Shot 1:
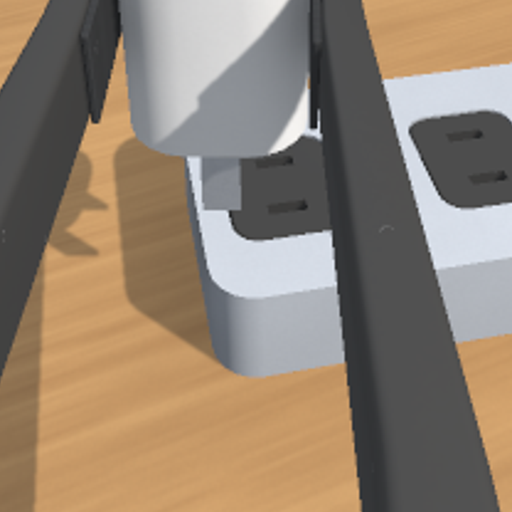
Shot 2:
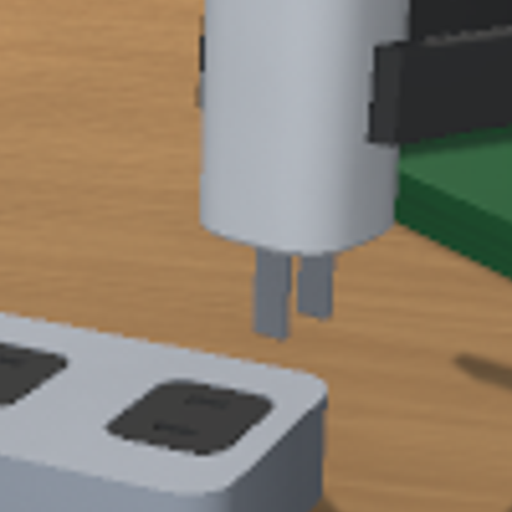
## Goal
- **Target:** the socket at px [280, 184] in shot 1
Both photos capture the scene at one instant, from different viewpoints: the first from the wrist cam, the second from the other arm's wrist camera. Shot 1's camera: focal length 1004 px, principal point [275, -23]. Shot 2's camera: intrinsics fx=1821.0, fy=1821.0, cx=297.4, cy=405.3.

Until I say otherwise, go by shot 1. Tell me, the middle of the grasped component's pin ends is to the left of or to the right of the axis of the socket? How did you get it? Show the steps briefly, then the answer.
Tip at [224, 182], socket at [280, 184]
Gap along the axis ≈ 14.1 mm
Pushed straight in, it lands at [227, 241]
Its miss has a component of 54.8 px left
Scale that way ≈ 5.37 px/mm
Offset = 54.8 / 5.37 = 10.2 mm
Final answer: Left
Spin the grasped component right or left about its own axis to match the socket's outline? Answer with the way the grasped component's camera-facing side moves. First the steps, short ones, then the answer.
Across its tip, its midline runs from [206, 181] to [242, 182]
Matched to the socket, that would run from [206, 184] to [242, 179]
So it's rolled about 13° left
Final answer: Right
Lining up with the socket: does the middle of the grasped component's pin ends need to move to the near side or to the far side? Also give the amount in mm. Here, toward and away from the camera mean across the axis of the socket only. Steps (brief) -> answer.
Shot 1: tip at [224, 182], socket at [280, 184]
Shot 2: tip at [292, 326], socket at [192, 415]
Let g be the gap along the axis, d the offset away from shot 1's camera, and s the offset to the right in shot 1
s ≈ -10.2 mm
In shot 1 it looks 0.3 mm out along the axis: 0.74 g + 0.68 d + 0.02 s = 0.3
In shot 2 it looks 15.4 mm out along the axis: 0.91 g - 0.34 d + 0.23 s = 15.4
Solving: g = 14.1 mm, d = -14.6 mm
Final answer: 14.6 mm to the far side
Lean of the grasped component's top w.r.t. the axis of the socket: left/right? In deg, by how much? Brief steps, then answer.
Tip at [224, 182]
30 mm back along its center line: [219, 39]
If it were straight, that would be at [218, 38]
The difference has a component of 0.3 px right
At about 6.37 px/mm, that's 0.3 / 6.37 = 0.0 mm
Its top leans asin(0.0 / 30) = 0° that way
Final answer: 0°
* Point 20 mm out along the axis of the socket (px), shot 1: [280, 101]
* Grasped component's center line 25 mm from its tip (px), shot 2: [299, 183]
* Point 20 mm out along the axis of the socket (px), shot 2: [194, 304]
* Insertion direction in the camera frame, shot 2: [-0.04, 0.91, 0.40]
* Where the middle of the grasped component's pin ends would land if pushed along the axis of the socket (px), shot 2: [289, 402]
